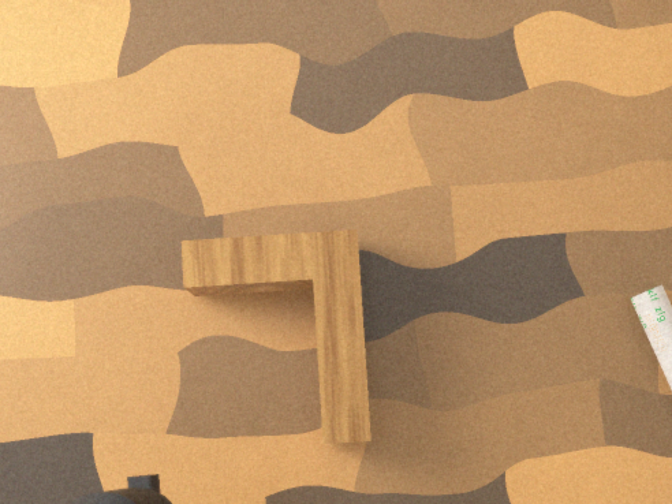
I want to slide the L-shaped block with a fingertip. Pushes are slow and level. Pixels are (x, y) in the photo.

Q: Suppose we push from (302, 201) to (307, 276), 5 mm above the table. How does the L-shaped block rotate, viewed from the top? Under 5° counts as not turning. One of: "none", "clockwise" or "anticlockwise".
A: none

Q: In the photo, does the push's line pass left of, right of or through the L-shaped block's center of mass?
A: Through it

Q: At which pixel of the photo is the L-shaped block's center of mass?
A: (306, 310)

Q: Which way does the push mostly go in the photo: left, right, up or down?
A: down
